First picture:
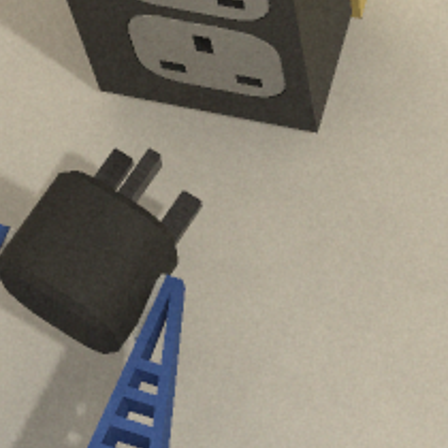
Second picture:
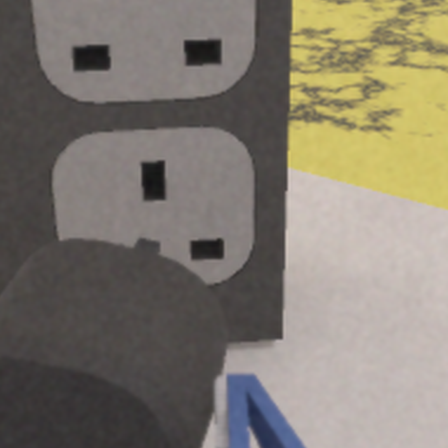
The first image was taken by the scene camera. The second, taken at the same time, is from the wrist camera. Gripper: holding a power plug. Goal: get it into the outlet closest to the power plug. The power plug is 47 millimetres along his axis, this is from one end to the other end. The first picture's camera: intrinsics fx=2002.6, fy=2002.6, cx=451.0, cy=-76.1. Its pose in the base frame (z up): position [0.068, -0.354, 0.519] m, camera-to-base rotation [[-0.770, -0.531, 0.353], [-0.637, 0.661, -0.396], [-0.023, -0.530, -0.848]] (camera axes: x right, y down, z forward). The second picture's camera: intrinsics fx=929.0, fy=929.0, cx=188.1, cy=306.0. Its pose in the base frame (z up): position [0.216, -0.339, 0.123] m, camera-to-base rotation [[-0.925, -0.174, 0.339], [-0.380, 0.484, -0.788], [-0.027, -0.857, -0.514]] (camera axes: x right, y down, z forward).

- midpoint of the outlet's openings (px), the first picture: (206, 57)
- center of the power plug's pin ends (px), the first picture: (157, 165)
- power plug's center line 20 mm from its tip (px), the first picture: (114, 226)
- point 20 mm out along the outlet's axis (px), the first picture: (185, 122)
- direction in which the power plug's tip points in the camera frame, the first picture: [0.51, -0.76, 0.41]
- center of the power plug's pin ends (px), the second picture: (145, 291)
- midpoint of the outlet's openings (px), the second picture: (155, 213)
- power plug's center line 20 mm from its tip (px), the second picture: (112, 355)
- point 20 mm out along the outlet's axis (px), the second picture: (160, 256)
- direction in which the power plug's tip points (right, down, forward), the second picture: [0.23, -0.54, 0.81]
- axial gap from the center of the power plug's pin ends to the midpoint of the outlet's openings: 33.9 mm
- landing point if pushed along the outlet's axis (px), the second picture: (138, 213)
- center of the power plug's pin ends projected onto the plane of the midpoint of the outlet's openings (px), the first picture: (194, 54)
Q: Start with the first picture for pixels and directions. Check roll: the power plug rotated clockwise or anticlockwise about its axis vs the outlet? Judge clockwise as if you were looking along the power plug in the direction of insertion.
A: clockwise
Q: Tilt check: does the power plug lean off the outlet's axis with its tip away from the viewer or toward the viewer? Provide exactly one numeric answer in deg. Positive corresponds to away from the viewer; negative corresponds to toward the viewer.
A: -8
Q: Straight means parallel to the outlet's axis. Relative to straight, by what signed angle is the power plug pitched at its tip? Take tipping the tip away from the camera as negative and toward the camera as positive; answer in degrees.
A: +8°
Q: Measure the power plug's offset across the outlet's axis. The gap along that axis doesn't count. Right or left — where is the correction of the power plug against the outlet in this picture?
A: Right
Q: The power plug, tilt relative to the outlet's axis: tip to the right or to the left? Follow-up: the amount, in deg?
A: 17° right
